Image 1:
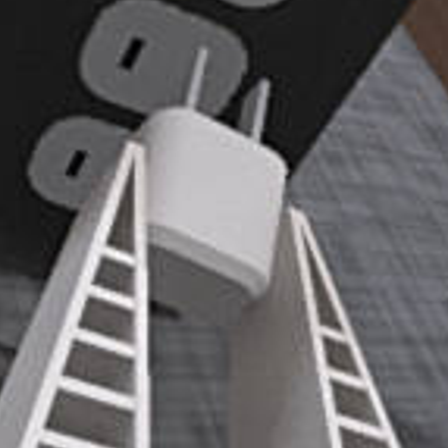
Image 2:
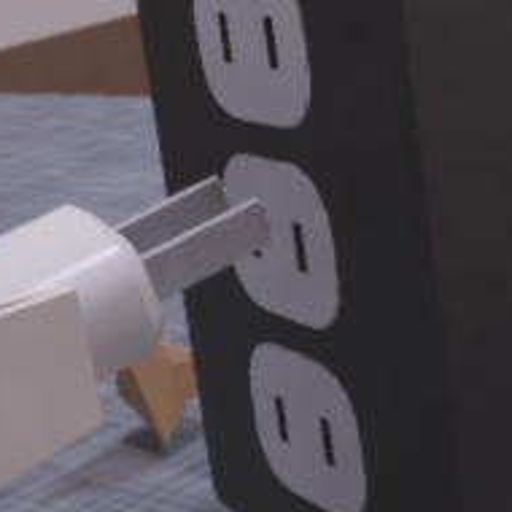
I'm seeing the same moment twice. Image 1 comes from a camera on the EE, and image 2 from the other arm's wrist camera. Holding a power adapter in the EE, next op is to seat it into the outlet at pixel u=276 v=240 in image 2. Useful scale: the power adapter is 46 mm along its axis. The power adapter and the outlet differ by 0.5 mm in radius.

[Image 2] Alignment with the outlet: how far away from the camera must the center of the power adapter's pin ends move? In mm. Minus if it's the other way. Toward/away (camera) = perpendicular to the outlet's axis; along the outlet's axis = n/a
10.7

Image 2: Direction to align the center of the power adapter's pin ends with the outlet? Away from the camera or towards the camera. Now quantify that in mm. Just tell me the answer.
10.7 mm away

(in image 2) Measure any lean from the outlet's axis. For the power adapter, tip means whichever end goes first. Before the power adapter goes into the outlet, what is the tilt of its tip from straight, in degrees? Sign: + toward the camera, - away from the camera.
+10°

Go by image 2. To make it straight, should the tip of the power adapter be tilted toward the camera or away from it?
The tip should be tilted 10° away from the camera.

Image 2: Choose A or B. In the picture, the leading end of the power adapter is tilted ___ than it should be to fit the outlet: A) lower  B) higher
B

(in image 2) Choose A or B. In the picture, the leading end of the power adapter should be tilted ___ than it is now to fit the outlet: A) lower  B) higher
A

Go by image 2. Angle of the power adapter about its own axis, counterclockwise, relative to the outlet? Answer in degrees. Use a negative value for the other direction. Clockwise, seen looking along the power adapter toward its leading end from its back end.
-4
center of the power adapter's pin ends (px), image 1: (227, 73)
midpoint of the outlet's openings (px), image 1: (163, 65)
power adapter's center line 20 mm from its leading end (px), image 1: (209, 156)
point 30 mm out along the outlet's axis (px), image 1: (164, 168)
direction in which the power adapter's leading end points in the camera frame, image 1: [0.17, -0.78, 0.60]
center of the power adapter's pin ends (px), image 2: (246, 206)
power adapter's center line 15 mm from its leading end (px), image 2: (149, 256)
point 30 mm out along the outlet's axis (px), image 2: (87, 296)
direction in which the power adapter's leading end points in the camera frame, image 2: [0.85, -0.43, 0.30]
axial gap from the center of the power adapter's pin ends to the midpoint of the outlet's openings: 8.7 mm
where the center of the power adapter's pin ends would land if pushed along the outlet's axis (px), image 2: (300, 191)
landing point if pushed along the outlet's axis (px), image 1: (224, 46)

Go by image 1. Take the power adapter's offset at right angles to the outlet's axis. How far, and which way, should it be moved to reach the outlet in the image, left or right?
11.6 mm left

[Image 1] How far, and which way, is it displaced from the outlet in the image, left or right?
11.6 mm right
